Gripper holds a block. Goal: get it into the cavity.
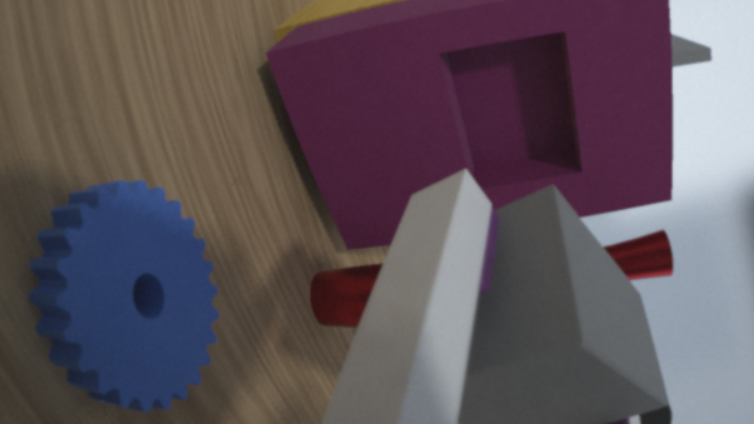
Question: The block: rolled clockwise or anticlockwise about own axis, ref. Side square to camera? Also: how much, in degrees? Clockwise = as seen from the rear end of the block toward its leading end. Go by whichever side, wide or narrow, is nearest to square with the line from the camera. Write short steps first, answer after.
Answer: Across its leading end, its midline runs from (461, 301) to (602, 249)
Square to the camera, that would run from (448, 286) to (607, 266)
So it's rolled about 25° anticlockwise
Final answer: anticlockwise, 25°

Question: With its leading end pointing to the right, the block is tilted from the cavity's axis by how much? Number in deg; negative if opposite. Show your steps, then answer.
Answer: Leading end at (528, 278)
20 mm back along its center line: (540, 376)
If it were straight, that would be at (536, 366)
The difference has a component of 2.6 px to the right
At about 6.19 px/mm, that's 2.6 / 6.19 = 0.4 mm
Its rear end leans asin(0.4 / 20) = 1° that way, so its leading end points to the left
Final answer: -1

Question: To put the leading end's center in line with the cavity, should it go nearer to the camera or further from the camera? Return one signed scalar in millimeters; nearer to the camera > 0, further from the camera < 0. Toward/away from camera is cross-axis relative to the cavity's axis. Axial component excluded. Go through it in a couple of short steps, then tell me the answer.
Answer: Leading end at (528, 278), cavity at (515, 116)
Gap along the axis ≈ 56.4 mm
Pushed straight in, it lands at (514, 132)
Its miss has a component of 15.3 px further from the camera
Scale that way ≈ 3.11 px/mm
Offset = 15.3 / 3.11 = 4.9 mm
Final answer: 4.9

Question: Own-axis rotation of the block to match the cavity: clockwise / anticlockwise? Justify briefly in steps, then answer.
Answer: Across its leading end, its midline runs from (461, 301) to (602, 249)
Matched to the cavity, that would run from (449, 288) to (608, 264)
So it's rolled about 21° anticlockwise
Final answer: clockwise

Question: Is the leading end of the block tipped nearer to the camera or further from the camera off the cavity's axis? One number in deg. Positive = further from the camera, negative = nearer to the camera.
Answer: -12
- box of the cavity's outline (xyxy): [438, 31, 582, 190]
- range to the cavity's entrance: 13.4 cm
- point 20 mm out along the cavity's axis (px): (519, 154)
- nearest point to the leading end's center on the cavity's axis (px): (530, 259)
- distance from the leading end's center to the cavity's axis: 5.0 mm
